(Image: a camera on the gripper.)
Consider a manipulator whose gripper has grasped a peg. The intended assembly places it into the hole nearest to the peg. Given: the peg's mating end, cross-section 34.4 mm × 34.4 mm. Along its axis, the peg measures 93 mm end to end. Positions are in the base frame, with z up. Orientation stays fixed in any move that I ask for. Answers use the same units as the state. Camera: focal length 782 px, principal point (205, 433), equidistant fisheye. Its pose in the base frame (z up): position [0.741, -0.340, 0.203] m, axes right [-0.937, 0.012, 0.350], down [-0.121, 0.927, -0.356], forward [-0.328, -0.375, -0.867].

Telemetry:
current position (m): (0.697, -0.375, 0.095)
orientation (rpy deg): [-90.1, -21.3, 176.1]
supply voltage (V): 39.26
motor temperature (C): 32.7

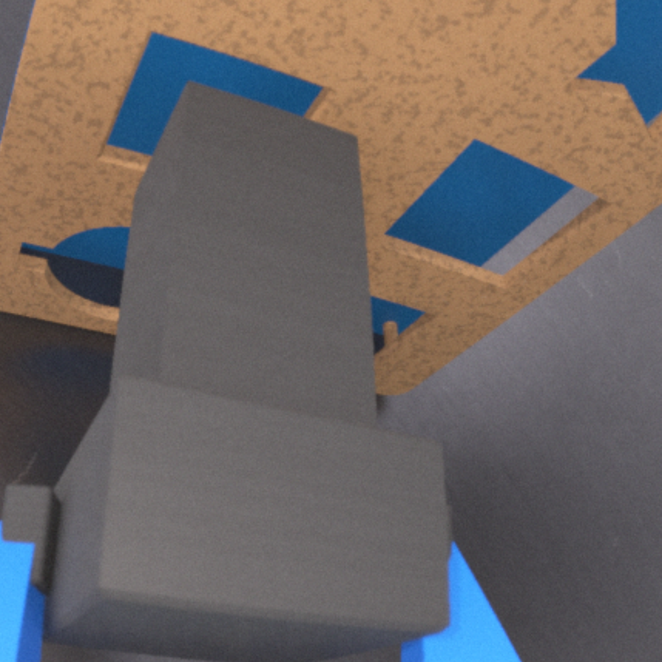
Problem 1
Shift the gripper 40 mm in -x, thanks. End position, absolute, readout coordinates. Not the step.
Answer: (0.657, -0.375, 0.095)
